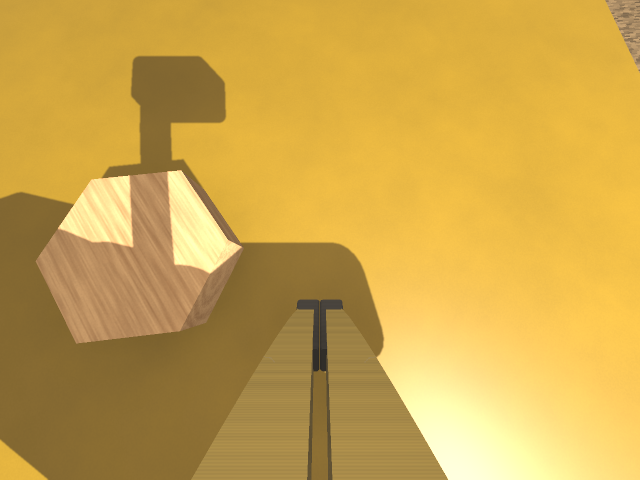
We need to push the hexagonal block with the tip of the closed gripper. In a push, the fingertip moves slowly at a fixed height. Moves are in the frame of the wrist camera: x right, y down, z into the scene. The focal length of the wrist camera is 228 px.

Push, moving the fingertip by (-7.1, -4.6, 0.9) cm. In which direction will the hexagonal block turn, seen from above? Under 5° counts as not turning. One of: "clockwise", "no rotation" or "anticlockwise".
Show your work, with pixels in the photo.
The push goes from (319, 310) to (175, 210).
In the photo, it goes mostly left.
The center of mass is at (150, 253).
The push's line passes above the center of mass.
Pushing left, above the center of mass, turns it counterclockwise.
Answer: anticlockwise

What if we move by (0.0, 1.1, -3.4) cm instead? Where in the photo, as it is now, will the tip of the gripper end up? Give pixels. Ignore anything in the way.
(318, 383)

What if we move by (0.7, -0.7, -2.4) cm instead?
(339, 313)
